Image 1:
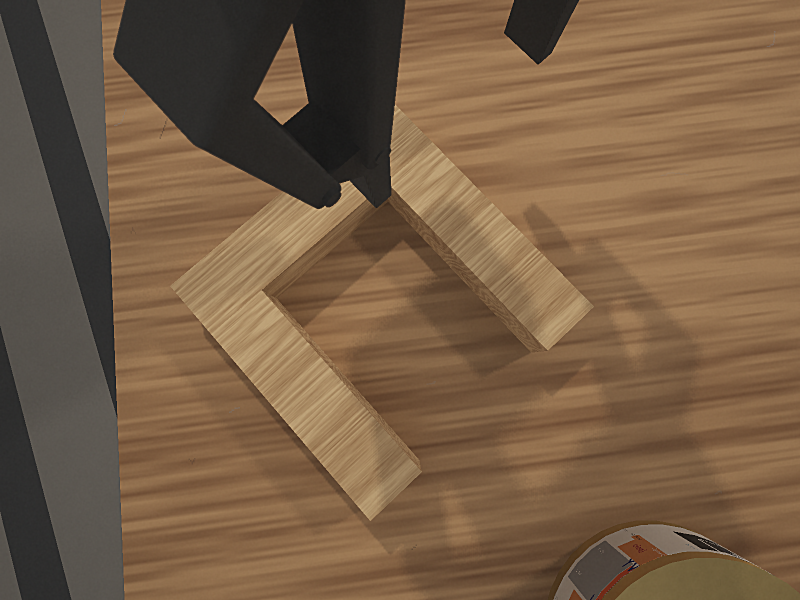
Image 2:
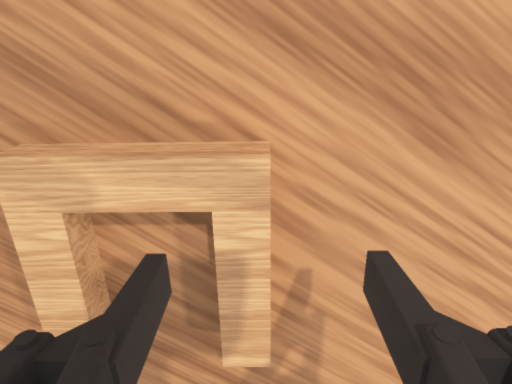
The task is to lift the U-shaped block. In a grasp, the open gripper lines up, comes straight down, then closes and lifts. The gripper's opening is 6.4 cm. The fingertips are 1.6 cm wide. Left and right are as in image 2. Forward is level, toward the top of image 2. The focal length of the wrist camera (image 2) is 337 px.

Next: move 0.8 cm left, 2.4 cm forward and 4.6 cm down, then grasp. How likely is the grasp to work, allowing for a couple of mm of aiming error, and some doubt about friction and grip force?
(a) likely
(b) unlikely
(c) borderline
b

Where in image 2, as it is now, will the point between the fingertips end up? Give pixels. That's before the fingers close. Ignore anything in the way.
(245, 159)

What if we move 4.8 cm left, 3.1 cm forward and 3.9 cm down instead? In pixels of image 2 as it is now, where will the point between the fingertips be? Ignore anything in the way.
(145, 148)

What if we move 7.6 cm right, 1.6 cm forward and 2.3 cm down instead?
(472, 202)

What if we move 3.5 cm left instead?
(159, 271)
